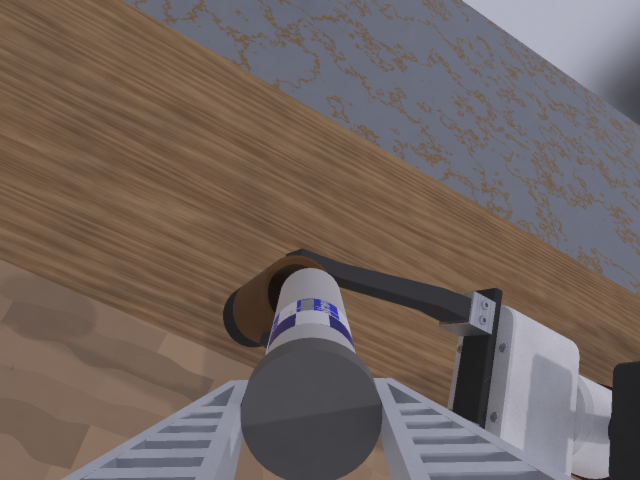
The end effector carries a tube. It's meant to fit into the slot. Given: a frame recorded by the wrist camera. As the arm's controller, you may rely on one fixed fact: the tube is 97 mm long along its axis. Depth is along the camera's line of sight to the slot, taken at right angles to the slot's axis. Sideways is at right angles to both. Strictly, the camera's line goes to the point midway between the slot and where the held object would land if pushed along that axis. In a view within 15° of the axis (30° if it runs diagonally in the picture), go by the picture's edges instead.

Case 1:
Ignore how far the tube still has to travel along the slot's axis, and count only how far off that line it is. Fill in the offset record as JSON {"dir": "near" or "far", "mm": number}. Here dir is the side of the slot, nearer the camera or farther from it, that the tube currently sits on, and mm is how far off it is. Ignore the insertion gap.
{"dir": "near", "mm": 1}
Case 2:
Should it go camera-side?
No.
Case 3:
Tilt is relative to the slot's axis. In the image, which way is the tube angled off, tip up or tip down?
Tip up
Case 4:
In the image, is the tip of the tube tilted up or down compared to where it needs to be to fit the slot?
up
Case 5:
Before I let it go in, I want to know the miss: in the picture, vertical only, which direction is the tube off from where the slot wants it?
Down
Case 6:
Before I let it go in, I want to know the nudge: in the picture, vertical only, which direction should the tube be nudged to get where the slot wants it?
Up
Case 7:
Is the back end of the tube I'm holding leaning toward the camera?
Yes.
